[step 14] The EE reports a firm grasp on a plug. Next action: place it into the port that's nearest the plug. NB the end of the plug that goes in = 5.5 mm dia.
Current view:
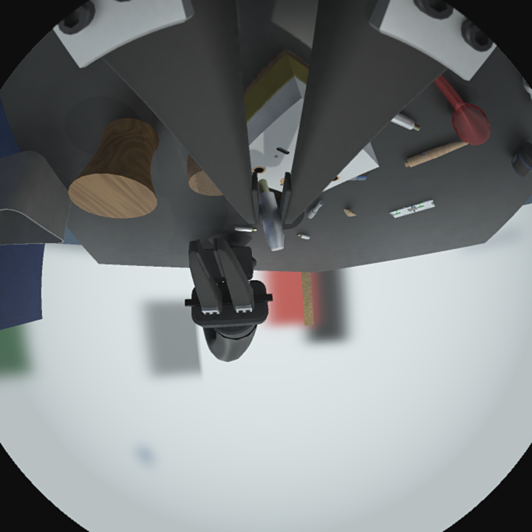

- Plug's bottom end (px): (261, 180)
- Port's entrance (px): (258, 170)
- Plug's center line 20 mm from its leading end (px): (268, 209)
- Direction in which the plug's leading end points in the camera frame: [-0.20, -0.97, 0.13]
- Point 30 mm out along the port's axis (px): (261, 214)
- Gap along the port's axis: 6.1 mm
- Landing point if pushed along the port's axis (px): (261, 172)
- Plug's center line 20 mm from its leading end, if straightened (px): (263, 209)

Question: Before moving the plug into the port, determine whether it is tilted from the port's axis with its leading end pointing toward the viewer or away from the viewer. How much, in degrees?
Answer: 0°

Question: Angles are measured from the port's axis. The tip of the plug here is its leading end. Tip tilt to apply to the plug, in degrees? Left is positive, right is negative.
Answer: -8°

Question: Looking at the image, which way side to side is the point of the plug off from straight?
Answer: Left

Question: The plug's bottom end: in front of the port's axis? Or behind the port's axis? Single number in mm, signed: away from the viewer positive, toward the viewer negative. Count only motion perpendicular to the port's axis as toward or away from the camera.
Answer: 2.7

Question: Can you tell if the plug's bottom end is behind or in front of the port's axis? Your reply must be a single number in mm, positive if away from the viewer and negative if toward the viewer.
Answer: 2.7
